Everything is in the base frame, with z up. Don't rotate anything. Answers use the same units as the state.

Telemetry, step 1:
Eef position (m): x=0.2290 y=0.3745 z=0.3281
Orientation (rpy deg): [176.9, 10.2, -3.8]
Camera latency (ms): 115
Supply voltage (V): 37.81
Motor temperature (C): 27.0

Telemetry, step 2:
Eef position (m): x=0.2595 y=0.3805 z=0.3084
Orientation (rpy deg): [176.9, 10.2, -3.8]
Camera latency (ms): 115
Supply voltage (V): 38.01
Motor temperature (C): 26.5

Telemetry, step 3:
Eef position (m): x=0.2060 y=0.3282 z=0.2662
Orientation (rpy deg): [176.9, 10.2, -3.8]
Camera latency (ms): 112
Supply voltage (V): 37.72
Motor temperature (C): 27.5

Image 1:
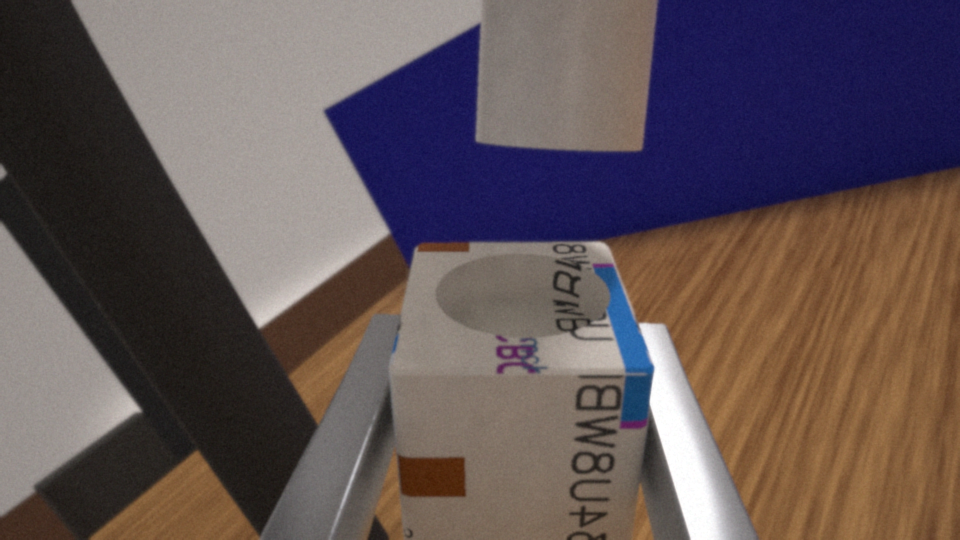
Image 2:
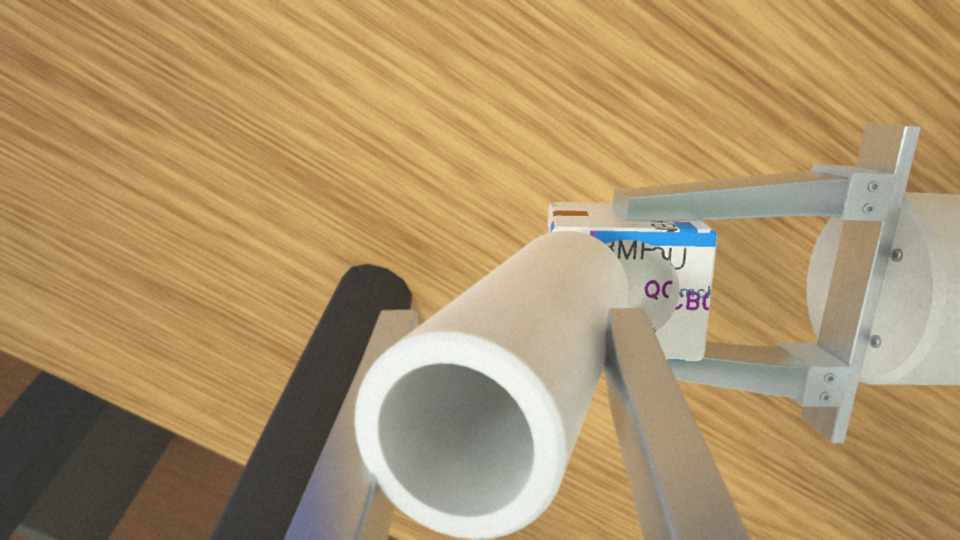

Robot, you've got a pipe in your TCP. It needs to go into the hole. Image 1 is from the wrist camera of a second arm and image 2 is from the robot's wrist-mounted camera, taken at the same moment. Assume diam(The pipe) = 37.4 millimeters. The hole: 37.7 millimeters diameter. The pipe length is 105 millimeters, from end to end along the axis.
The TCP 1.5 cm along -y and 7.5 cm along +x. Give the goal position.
x=0.2810 y=0.3132 z=0.2662

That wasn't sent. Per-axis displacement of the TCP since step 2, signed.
x=-0.0535 y=-0.0523 z=-0.0422
